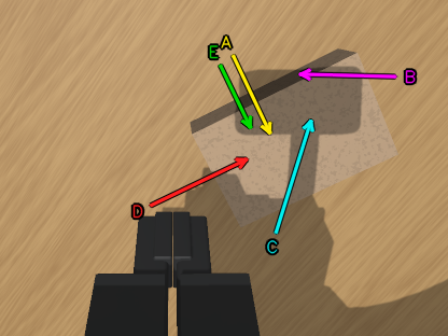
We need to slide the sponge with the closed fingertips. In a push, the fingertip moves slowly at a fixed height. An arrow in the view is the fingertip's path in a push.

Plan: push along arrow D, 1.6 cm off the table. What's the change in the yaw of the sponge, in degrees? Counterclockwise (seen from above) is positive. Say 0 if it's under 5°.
0
